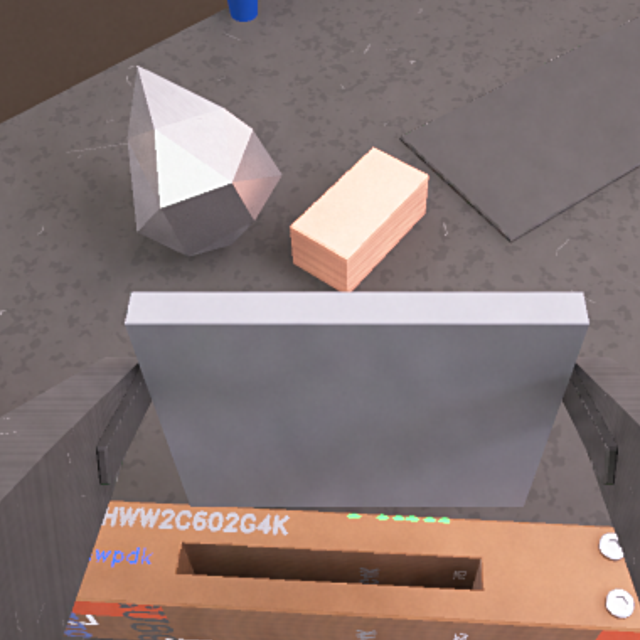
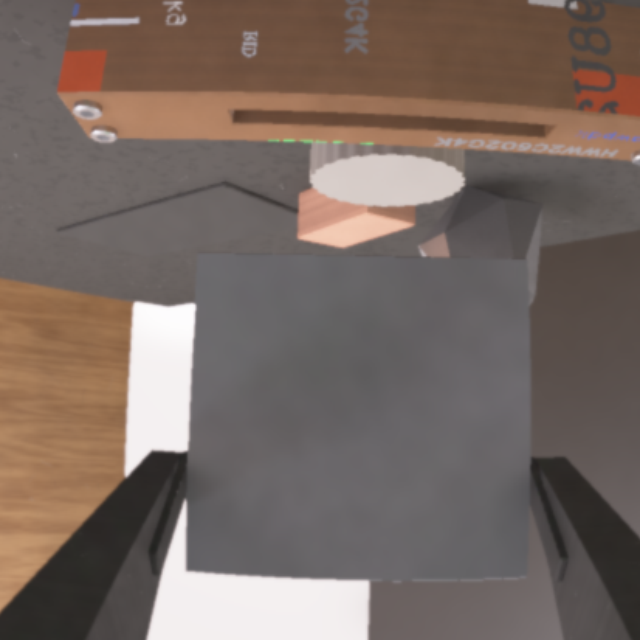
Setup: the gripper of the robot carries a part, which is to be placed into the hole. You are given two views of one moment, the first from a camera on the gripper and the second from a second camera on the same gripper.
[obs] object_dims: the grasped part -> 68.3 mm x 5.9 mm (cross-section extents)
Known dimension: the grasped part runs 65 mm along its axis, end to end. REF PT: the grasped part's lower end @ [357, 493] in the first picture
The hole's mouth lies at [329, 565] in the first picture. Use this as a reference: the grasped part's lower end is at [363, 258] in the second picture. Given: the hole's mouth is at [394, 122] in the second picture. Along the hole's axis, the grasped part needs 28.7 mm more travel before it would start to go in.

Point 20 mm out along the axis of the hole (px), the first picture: [327, 531]
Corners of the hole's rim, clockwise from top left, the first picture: [181, 542], [481, 558], [482, 590], [175, 573]
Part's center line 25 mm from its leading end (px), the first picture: [357, 436]
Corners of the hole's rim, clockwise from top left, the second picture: [229, 109], [556, 125], [545, 138], [232, 124]
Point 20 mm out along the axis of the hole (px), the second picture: [395, 212]
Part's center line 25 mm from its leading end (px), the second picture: [361, 379]
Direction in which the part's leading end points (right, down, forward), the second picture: [0.02, -0.97, 0.23]
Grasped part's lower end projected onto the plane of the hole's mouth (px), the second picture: [364, 130]
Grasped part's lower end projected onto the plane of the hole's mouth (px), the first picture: [357, 545]
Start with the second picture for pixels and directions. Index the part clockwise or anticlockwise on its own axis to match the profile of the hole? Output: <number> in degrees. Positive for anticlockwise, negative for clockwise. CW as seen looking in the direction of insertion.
-3
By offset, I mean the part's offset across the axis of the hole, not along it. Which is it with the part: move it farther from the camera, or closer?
Move it closer to the camera, 4.4 mm.
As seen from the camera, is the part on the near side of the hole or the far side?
far
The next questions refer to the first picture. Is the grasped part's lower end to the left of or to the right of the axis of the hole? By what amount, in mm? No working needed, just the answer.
Right, 6.5 mm
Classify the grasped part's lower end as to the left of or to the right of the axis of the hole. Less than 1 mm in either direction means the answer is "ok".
Right
